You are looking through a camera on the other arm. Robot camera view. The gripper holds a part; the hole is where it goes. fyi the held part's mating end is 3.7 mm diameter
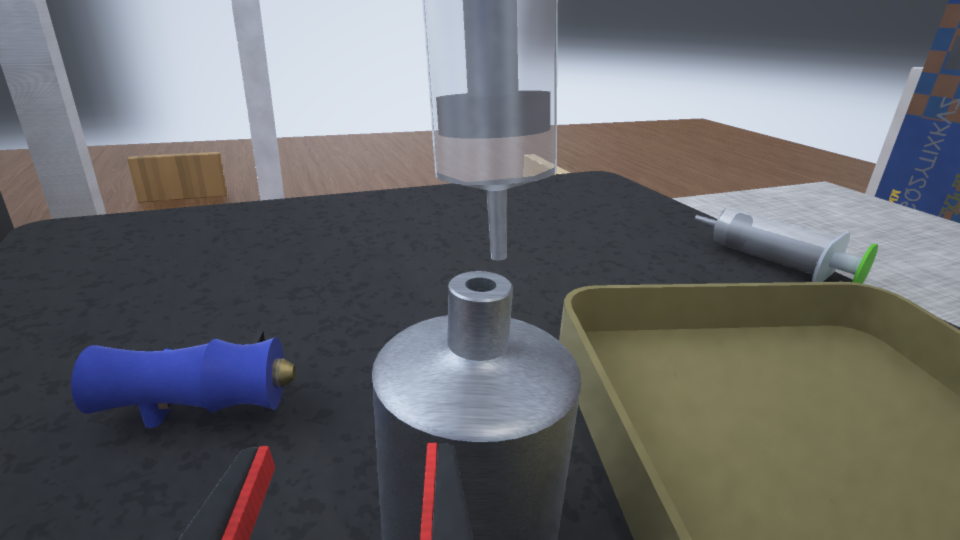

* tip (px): [498, 257]
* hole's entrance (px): [480, 284]
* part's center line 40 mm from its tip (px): [490, 27]
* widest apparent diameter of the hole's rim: 31 px
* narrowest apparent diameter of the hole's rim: 14 px
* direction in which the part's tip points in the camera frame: [0.05, 0.93, 0.37]
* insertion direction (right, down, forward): [-0.04, 0.89, 0.45]
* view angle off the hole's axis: 62.6 degrees
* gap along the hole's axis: 8.5 mm
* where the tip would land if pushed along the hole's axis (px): [496, 296]
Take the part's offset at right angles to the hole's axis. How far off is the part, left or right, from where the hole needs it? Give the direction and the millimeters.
3.3 mm right
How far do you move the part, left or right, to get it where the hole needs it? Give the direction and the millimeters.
3.3 mm left
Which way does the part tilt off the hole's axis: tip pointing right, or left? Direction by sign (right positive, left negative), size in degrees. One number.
5.1
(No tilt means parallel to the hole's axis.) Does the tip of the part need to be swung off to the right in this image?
No.
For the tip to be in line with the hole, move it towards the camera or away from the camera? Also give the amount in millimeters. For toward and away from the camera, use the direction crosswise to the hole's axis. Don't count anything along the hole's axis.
away, 4.9 mm
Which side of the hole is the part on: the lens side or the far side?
the lens side
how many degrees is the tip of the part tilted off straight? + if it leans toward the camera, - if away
+4.8°
